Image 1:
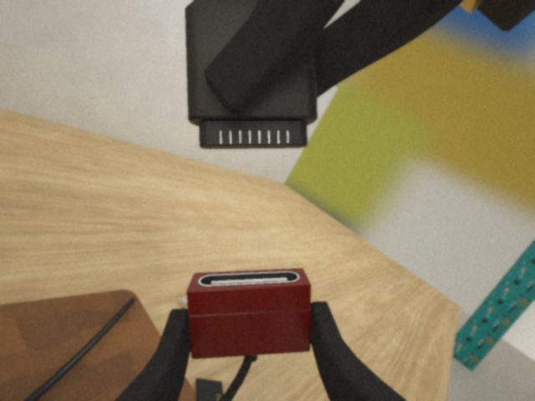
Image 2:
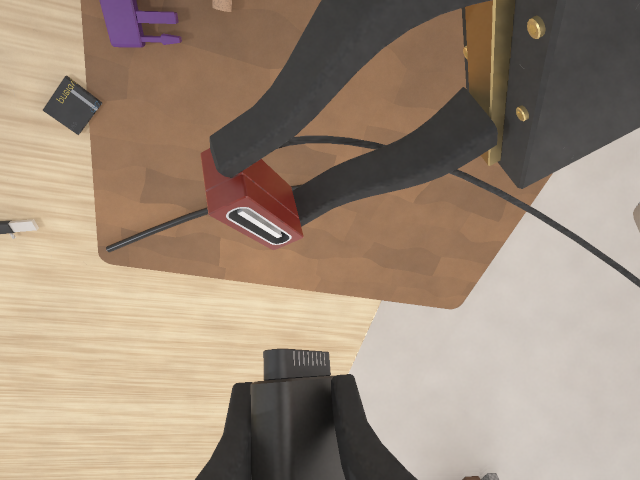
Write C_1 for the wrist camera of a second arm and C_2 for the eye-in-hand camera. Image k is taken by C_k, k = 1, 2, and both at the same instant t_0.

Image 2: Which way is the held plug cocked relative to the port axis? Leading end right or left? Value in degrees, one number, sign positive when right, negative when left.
9
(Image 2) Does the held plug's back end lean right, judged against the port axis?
No
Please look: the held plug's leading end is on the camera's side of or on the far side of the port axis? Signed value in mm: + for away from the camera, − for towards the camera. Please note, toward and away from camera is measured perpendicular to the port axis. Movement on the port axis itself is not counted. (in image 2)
-4.5
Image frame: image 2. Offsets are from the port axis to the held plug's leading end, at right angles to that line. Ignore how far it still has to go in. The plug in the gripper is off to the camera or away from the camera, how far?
To the camera, 4.5 mm.
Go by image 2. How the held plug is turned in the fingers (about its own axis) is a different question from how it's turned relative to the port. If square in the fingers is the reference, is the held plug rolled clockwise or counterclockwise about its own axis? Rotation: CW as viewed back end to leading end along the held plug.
Counterclockwise
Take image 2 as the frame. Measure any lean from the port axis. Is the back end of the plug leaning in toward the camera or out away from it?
away
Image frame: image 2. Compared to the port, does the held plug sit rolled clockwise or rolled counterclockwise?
Counterclockwise
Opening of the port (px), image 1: [249, 278]
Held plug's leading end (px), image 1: [254, 147]
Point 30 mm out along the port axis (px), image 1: [246, 188]
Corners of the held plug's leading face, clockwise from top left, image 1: [198, 145], [309, 144], [304, 148], [201, 149]
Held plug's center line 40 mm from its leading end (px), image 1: [250, 8]
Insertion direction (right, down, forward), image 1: [0.02, 0.98, 0.18]
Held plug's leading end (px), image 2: [299, 351]
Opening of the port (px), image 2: [261, 227]
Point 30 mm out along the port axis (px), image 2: [279, 313]
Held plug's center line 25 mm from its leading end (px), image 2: [305, 453]
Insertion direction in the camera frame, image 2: [-0.24, -0.88, 0.41]
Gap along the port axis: 42.9 mm
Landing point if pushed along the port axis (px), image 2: [271, 219]
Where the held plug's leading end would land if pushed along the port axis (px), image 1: [257, 285]
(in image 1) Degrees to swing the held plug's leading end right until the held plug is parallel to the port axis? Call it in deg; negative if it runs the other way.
0
